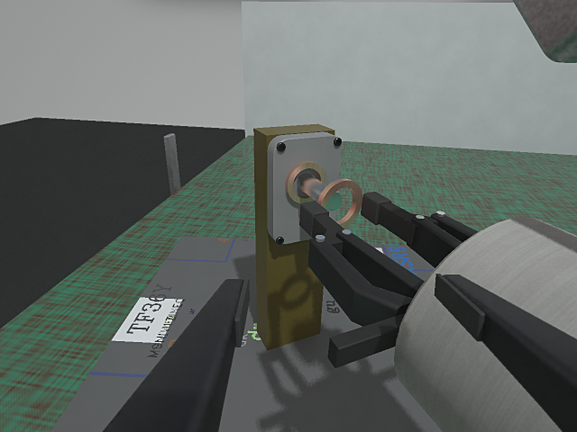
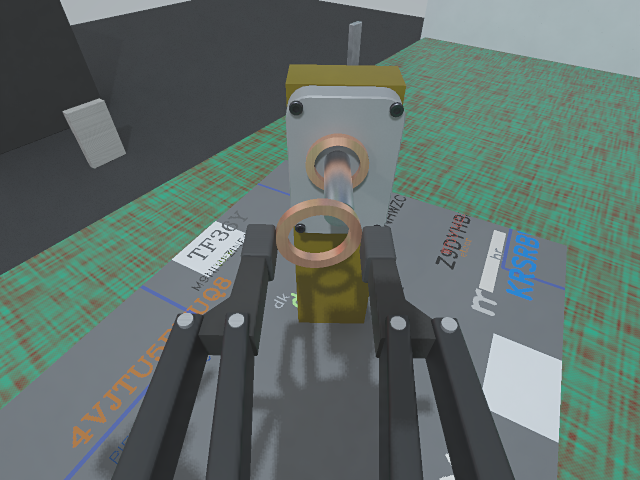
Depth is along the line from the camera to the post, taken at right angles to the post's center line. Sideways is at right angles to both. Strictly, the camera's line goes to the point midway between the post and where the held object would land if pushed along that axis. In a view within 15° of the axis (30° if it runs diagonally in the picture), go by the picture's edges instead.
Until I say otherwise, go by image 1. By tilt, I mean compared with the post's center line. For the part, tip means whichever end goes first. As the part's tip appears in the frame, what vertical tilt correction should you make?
Tip tilted up
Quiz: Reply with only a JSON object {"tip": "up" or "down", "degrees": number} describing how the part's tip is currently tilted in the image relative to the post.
{"tip": "down", "degrees": 4}
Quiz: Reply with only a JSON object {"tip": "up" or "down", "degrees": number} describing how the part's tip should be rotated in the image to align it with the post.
{"tip": "up", "degrees": 4}
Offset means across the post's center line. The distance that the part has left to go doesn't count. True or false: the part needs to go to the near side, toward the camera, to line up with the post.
False
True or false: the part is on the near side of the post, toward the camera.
True
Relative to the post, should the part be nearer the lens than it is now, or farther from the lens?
Farther
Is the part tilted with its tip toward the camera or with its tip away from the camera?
It's tilted 6° with its tip toward the camera.
